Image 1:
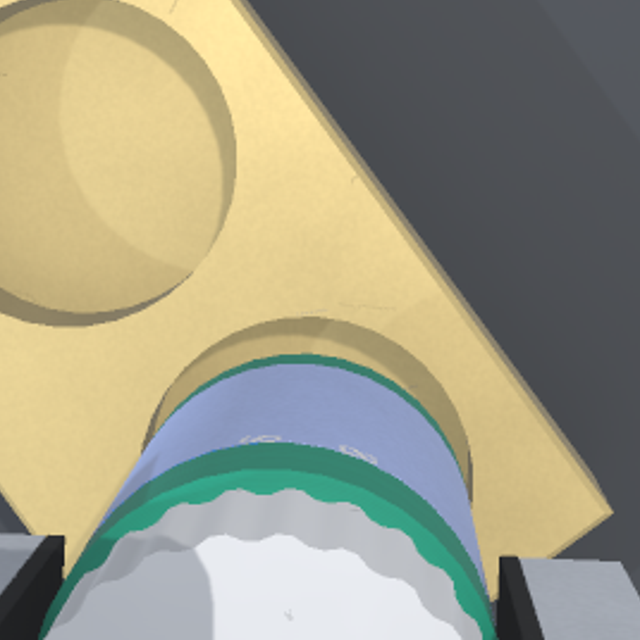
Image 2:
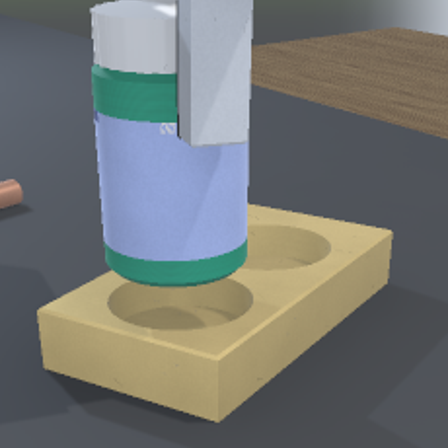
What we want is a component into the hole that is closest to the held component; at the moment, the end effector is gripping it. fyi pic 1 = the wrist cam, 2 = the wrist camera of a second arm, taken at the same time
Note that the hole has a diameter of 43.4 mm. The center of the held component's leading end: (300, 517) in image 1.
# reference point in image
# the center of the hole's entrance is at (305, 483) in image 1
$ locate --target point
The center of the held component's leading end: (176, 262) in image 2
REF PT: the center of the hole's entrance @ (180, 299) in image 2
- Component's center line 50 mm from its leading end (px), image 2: (170, 79)
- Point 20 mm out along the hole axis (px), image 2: (178, 233)
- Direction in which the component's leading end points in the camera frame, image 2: [0.01, 0.83, 0.55]
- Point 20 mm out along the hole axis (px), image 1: (296, 532)
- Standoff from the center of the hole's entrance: 11.5 mm
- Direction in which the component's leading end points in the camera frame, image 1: [-0.01, 0.00, 1.00]
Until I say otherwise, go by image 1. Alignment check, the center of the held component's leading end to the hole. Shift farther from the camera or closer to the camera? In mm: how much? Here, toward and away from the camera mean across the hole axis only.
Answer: Closer, 0.8 mm
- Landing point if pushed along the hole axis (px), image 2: (177, 299)
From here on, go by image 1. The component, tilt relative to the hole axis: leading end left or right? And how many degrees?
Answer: 0°
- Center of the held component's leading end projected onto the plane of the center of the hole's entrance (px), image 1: (305, 490)
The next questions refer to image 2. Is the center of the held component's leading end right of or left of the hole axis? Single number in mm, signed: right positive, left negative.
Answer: -0.8
